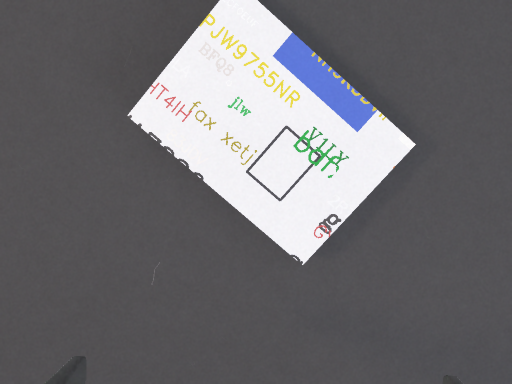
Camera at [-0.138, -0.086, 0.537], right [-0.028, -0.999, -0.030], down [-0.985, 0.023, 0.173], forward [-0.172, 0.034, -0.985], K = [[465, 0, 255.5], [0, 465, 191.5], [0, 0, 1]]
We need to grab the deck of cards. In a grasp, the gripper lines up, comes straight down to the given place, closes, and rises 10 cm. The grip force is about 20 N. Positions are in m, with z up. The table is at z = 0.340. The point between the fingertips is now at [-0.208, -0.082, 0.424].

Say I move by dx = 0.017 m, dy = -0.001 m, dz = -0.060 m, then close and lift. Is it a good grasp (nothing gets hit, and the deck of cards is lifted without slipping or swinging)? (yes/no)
no

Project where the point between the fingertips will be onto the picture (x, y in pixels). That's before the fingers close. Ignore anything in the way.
[266, 248]

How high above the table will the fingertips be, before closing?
0.023 m
